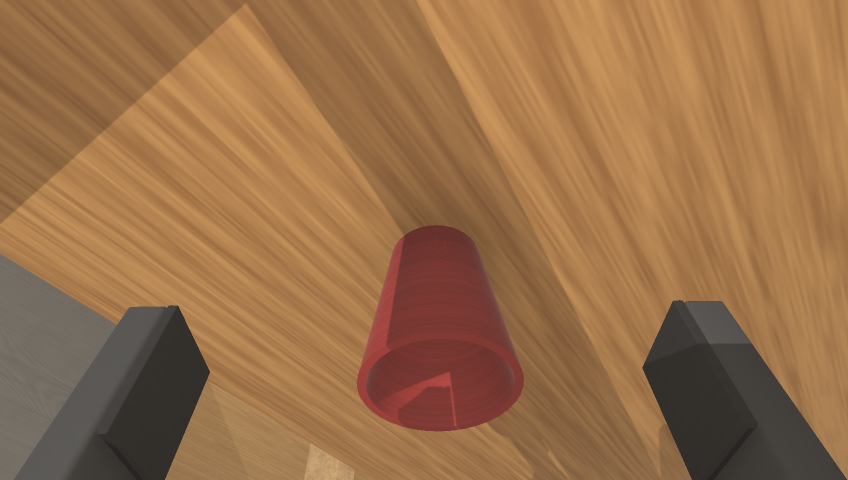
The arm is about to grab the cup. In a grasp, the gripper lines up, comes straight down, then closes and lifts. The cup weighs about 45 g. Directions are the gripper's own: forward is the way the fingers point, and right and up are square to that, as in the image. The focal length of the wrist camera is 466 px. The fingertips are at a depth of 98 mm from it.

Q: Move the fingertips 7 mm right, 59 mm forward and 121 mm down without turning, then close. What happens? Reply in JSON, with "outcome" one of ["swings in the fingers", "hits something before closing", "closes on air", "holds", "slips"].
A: {"outcome": "slips"}
